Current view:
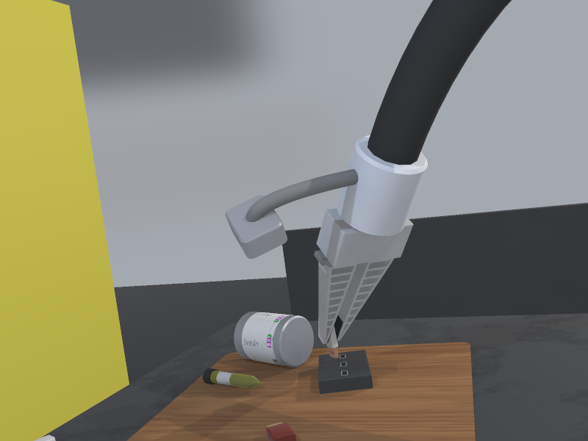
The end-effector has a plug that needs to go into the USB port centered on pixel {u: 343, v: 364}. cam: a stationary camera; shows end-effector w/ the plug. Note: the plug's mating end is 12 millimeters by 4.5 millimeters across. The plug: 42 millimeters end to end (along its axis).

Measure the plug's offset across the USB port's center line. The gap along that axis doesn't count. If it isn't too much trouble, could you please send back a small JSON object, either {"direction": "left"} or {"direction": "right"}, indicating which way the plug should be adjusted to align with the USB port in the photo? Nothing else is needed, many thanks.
{"direction": "right"}
